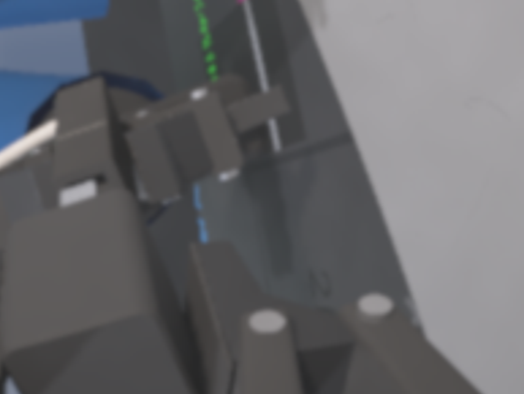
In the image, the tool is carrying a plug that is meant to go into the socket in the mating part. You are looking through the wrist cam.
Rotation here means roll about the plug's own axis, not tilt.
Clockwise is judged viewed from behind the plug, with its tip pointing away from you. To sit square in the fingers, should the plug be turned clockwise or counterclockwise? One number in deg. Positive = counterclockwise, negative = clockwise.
-21
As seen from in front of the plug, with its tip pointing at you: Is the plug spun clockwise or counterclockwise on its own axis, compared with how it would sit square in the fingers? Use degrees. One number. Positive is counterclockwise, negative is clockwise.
-21
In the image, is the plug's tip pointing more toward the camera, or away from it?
Away
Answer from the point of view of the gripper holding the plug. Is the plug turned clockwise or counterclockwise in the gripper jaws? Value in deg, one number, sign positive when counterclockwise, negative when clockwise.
21
